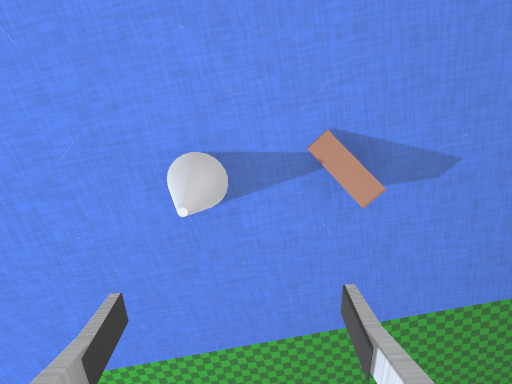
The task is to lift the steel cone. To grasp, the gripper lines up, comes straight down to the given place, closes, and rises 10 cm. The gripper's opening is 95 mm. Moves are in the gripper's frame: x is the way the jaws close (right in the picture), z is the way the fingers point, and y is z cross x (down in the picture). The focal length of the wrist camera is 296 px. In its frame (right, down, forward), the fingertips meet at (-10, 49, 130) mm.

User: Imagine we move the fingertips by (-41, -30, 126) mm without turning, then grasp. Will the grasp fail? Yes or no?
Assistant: Yes

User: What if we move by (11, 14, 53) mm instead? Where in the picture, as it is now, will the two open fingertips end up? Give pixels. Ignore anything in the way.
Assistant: (181, 262) and (333, 257)

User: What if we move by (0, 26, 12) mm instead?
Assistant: (144, 330) and (330, 322)
